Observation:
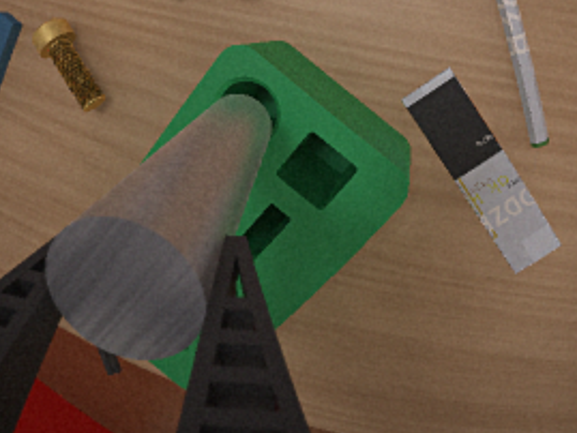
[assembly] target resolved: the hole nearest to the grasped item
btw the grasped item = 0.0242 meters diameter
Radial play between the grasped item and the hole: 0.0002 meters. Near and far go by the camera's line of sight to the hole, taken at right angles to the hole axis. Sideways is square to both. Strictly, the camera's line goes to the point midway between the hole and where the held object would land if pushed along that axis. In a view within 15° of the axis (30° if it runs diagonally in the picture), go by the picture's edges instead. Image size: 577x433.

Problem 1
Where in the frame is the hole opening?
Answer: (245, 112)
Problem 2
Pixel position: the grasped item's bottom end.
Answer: (238, 126)
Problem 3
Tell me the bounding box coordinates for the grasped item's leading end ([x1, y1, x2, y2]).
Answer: [205, 94, 271, 158]
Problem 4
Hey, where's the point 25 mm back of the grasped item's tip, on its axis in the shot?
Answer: (226, 143)
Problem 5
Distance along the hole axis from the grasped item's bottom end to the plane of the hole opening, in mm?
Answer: 15.6 mm
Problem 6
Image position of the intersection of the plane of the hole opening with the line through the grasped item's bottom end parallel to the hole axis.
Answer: (251, 119)
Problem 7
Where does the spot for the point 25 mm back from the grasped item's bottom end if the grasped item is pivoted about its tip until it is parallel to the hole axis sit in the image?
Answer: (211, 141)
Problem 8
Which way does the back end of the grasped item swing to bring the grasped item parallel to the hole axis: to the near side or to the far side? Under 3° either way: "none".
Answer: Far side
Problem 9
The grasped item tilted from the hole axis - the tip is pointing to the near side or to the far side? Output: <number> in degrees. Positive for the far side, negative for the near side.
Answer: +10
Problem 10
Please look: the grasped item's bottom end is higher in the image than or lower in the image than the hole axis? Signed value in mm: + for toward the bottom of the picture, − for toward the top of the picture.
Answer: +3.5
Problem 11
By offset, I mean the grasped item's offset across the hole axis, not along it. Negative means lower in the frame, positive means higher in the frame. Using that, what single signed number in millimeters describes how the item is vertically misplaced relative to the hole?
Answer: -3.5 mm
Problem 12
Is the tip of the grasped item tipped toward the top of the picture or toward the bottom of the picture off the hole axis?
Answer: Up
